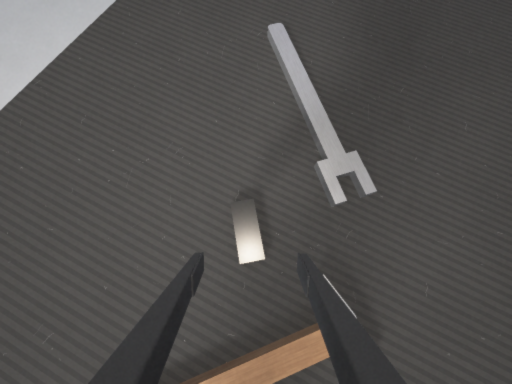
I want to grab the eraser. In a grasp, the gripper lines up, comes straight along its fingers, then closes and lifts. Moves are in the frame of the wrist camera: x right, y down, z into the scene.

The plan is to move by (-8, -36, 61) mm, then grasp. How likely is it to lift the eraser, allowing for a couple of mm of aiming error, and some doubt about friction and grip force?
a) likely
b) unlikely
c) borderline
b
